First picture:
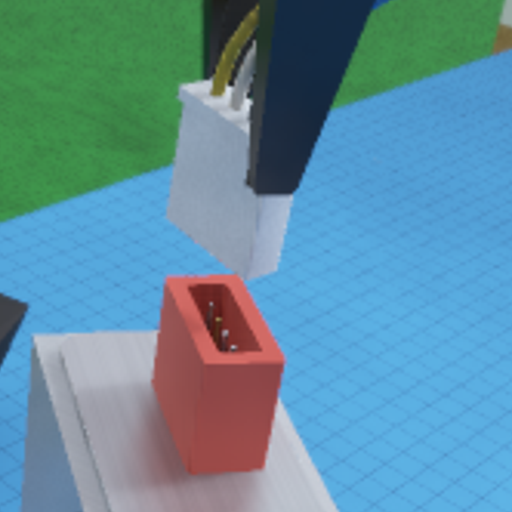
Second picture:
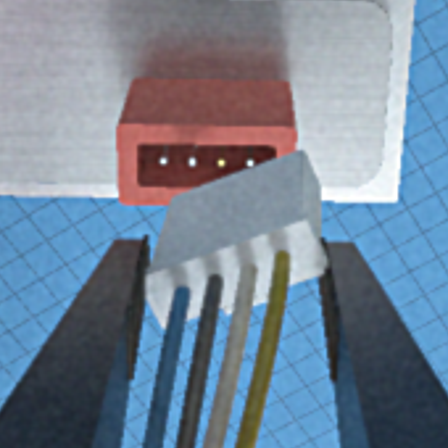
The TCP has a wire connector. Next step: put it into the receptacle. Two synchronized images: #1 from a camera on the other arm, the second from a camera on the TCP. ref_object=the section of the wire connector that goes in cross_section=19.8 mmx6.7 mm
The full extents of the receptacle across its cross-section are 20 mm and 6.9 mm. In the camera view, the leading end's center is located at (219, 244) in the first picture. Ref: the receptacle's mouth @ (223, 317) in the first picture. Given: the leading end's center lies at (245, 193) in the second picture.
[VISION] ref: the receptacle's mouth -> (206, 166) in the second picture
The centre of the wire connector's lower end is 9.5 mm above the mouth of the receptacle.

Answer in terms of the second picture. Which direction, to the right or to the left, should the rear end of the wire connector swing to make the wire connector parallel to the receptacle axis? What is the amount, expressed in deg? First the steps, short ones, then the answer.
Leading end at (245, 193)
20 mm back along its center line: (233, 266)
If it were straight, that would be at (246, 266)
The difference has a component of 12.4 px to the left
At about 8.54 px/mm, that's 12.4 / 8.54 = 1.5 mm
Its rear end leans asin(1.5 / 20) = 4° that way, so its leading end points to the right
=> 4 degrees right
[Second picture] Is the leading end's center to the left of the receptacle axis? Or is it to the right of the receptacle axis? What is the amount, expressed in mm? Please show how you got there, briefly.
Leading end at (245, 193), receptacle at (206, 166)
Gap along the axis ≈ 9.5 mm
Pushed straight in, it lands at (245, 164)
Its miss has a component of 38.9 px to the right
Scale that way ≈ 6.93 px/mm
Offset = 38.9 / 6.93 = 5.6 mm
=> 5.6 mm right
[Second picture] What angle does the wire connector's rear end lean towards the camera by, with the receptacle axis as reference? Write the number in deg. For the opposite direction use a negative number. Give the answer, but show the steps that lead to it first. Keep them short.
Leading end at (245, 193)
20 mm back along its center line: (233, 266)
If it were straight, that would be at (246, 266)
The difference has a component of 1.0 px further from the camera
At about 7.48 px/mm, that's 1.0 / 7.48 = 0.1 mm
Its rear end leans asin(0.1 / 20) = 0° that way
=> 0
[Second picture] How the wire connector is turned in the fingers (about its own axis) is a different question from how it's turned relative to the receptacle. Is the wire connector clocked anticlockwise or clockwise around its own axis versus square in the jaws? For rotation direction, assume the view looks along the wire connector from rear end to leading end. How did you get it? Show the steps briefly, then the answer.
Across its leading end, its midline runs from (179, 217) to (313, 168)
Square in the fingers, that would run from (173, 189) to (318, 196)
So it's rolled about 25° anticlockwise
=> Anticlockwise
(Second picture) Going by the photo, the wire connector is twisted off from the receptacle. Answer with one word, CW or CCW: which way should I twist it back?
CW
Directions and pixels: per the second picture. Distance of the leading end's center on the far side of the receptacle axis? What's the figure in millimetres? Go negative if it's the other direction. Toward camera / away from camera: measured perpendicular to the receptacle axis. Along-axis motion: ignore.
-0.5
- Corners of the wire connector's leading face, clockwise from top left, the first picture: (163, 218), (196, 209), (278, 272), (244, 283)
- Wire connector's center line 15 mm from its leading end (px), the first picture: (236, 157)
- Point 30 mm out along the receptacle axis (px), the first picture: (252, 135)
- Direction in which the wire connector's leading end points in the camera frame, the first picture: [-0.15, 0.77, 0.62]
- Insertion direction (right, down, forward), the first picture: [-0.13, 0.82, 0.56]
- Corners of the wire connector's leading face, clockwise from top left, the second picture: (169, 196), (304, 147), (323, 189), (190, 237)
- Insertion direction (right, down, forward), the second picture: [-0.02, -0.40, 0.92]
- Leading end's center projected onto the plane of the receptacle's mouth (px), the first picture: (211, 298)
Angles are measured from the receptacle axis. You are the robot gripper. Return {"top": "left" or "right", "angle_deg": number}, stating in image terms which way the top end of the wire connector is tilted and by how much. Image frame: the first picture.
{"top": "right", "angle_deg": 2}
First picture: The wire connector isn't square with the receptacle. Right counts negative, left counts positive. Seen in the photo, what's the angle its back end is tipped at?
-2°
